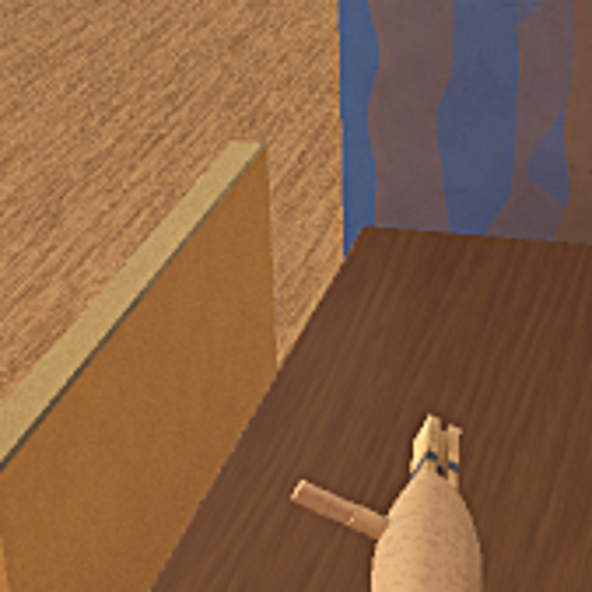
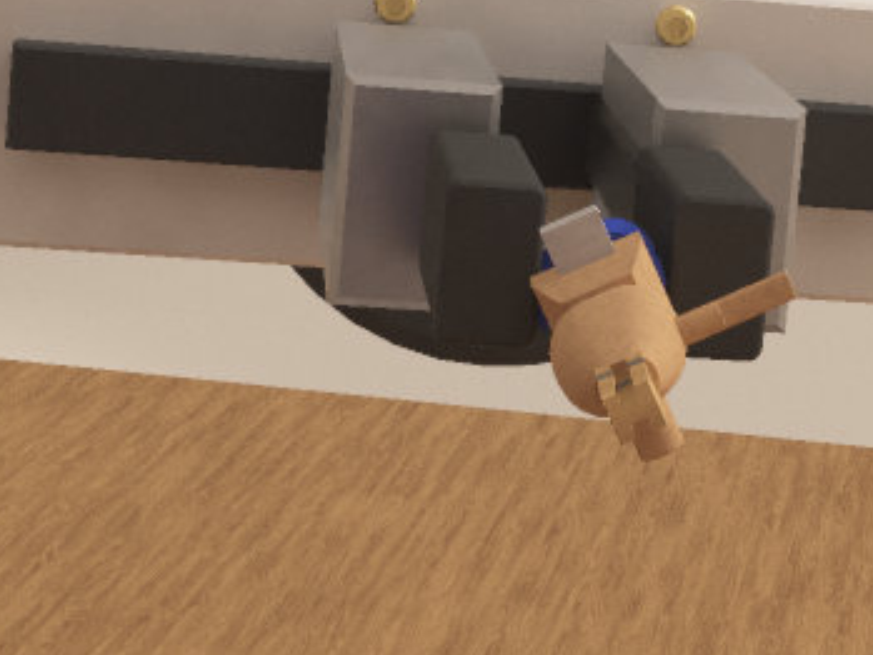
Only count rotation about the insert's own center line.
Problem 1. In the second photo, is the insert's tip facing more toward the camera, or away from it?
toward
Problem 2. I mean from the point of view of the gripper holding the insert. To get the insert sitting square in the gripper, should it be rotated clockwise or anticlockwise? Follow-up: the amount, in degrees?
28° anticlockwise
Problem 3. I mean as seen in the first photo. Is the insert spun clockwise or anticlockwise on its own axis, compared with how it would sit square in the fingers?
clockwise
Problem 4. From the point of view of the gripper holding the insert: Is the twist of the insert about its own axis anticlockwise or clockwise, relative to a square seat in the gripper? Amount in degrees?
28° clockwise
